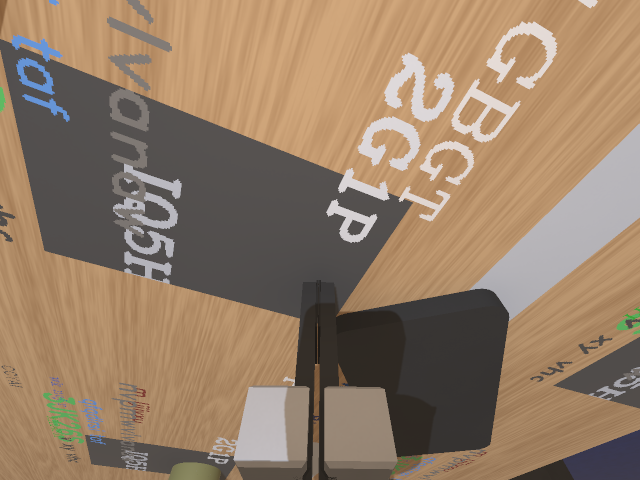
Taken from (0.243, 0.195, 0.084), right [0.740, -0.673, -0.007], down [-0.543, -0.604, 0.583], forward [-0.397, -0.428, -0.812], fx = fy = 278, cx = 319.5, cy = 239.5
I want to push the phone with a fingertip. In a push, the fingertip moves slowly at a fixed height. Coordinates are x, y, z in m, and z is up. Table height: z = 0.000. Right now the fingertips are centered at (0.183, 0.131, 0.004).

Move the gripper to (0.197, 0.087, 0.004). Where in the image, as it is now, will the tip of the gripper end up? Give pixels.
(403, 334)

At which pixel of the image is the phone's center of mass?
(424, 396)

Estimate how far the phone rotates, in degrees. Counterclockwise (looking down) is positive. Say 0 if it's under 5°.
-9
